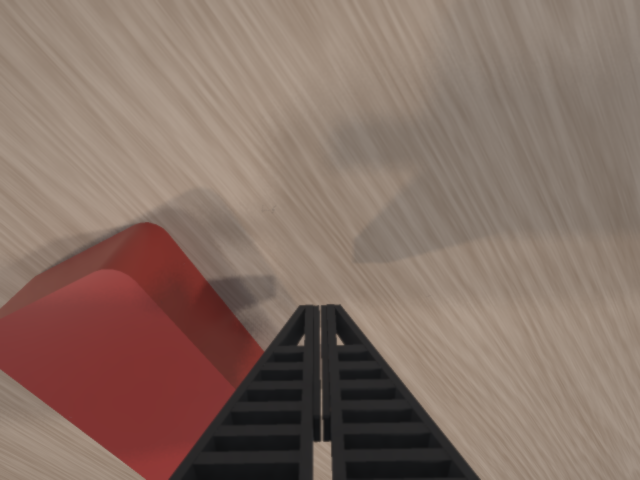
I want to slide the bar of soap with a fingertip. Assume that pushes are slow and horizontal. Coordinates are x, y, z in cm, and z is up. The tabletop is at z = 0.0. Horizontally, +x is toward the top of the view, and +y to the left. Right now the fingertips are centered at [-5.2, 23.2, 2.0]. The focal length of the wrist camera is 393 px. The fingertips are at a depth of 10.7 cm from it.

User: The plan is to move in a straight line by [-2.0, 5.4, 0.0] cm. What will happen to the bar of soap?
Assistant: It slides, and turns counterclockwise by about 20° (seen from above).

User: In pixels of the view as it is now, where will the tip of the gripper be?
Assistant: [136, 368]

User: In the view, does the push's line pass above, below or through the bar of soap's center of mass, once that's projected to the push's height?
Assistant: Above it
